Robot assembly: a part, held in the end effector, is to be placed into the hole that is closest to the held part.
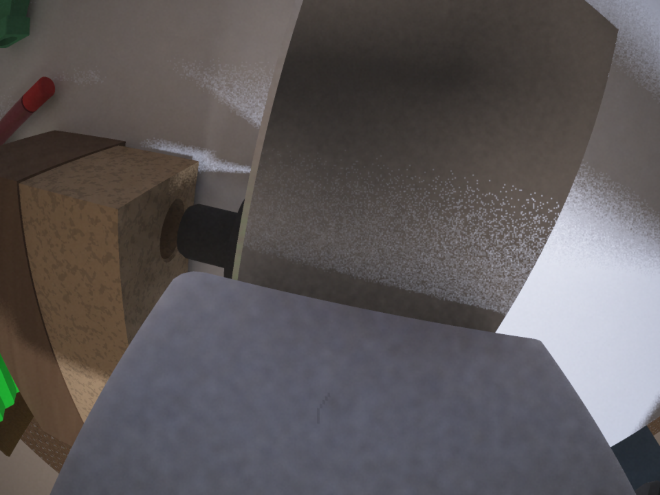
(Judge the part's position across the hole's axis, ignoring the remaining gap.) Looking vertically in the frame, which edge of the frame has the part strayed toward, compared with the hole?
The top edge
